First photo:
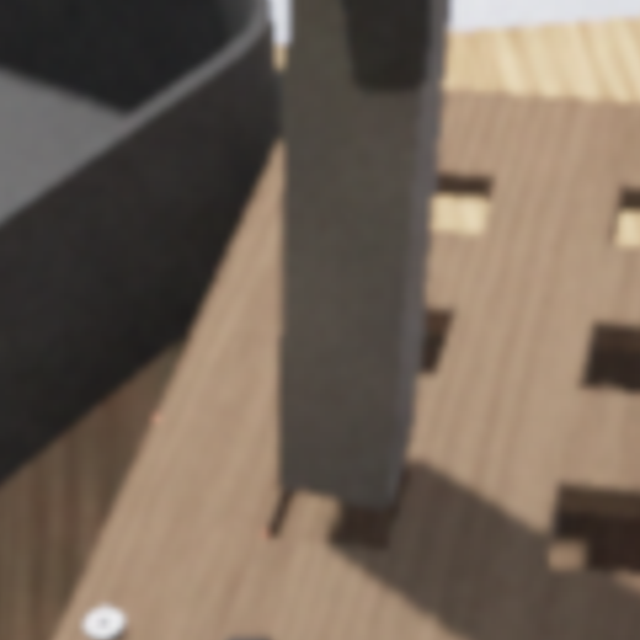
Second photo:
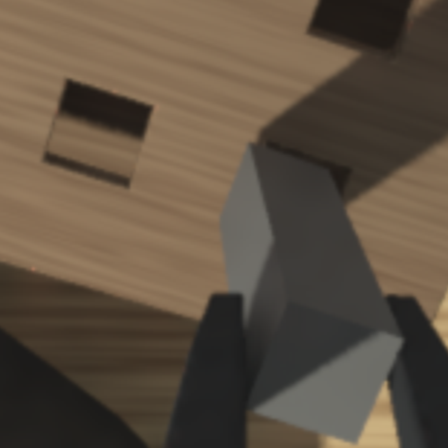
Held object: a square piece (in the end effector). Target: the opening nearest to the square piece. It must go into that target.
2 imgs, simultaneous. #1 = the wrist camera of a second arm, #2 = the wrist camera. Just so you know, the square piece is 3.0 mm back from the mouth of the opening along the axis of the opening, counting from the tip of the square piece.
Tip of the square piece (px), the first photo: [346, 462]
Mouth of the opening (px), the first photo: [339, 501]
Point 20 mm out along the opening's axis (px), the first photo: [324, 369]
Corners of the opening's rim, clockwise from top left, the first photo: [294, 457], [409, 468], [385, 547], [266, 535]
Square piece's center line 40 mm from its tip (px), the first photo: [362, 180]
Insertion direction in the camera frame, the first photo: [0.00, 0.67, 0.74]
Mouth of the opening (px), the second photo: [294, 196]
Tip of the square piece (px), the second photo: [273, 194]
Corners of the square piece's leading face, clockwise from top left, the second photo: [248, 141], [328, 169], [297, 246], [218, 219]
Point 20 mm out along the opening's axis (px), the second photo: [299, 247]
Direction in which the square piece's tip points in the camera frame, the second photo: [-0.04, -0.36, 0.93]
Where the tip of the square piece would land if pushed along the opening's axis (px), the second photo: [272, 187]
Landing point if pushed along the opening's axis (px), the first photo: [347, 481]
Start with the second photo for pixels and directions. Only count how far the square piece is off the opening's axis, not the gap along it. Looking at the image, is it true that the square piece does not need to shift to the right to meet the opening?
No
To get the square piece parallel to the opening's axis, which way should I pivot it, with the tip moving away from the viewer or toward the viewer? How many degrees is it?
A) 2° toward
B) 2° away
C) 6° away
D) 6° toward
D
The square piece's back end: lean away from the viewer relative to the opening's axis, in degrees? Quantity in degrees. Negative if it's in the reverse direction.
-6
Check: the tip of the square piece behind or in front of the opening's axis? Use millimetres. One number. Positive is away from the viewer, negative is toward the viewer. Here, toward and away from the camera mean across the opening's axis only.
-1.8
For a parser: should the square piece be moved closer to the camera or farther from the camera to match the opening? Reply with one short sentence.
It should be moved farther from the camera.
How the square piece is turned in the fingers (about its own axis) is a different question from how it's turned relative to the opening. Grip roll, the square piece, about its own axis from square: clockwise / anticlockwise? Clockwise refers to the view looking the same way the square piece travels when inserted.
Clockwise
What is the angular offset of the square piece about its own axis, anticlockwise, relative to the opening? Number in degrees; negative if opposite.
-2
